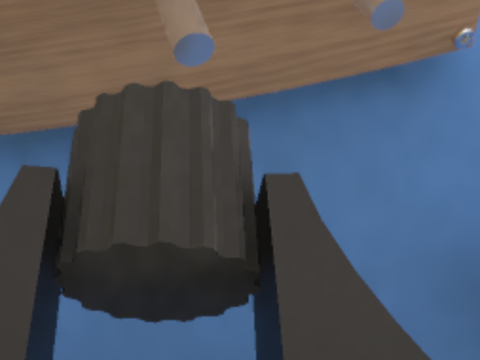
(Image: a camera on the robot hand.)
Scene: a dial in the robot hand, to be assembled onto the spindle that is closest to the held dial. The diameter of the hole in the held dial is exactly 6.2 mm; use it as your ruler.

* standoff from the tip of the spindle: 12.8 mm
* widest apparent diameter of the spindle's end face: 42 px
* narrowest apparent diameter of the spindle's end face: 32 px
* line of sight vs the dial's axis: 53°
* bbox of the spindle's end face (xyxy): [173, 32, 214, 66]
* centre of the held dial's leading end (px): (161, 139)
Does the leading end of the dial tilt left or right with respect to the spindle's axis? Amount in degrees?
right, 13°
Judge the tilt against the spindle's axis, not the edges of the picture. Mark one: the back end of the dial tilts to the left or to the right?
left
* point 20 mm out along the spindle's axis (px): (232, 149)
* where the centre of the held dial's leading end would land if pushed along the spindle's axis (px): (145, 77)
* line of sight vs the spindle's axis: 39°
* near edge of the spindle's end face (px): (189, 34)
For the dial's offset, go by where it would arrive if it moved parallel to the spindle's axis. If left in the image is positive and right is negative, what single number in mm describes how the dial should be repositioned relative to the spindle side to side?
-7.8 mm
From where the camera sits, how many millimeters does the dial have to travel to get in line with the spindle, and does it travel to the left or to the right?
7.8 mm, to the right
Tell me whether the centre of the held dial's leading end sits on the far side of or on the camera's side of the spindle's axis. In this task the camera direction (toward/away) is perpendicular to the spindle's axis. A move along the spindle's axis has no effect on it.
far side
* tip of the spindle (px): (194, 49)
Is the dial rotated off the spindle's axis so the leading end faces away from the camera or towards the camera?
towards
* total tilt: 14°
